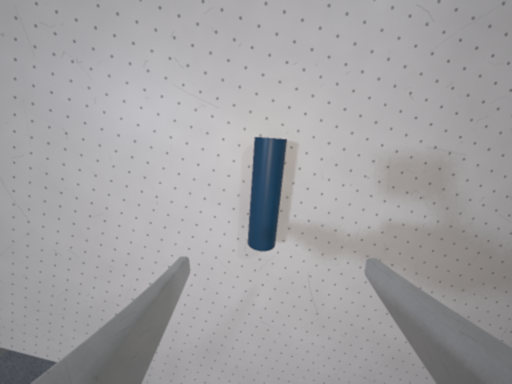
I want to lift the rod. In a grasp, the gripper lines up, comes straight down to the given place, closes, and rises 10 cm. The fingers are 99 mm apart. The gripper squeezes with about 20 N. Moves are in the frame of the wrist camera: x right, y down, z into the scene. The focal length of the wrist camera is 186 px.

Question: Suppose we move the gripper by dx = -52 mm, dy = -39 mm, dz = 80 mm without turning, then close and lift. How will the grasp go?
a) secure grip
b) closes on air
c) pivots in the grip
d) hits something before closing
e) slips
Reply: d

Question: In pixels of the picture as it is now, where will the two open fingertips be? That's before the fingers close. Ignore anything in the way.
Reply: [166, 194] and [265, 194]

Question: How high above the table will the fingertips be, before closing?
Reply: 8 mm

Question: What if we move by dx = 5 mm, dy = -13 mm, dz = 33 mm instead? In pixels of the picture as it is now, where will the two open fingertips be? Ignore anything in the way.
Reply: [211, 230] and [345, 230]

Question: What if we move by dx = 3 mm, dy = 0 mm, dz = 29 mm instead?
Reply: [208, 248] and [345, 249]

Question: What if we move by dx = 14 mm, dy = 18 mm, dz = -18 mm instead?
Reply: [205, 316] and [417, 319]

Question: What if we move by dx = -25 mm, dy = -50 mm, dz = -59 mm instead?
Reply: [7, 155] and [405, 154]

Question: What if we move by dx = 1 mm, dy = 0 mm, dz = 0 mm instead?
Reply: [190, 264] and [366, 265]

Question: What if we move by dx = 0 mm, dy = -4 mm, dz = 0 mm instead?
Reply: [189, 257] and [365, 258]

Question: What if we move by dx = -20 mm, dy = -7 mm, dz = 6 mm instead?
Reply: [160, 248] and [325, 249]

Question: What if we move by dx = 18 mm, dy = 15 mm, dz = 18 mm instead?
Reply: [226, 277] and [376, 278]
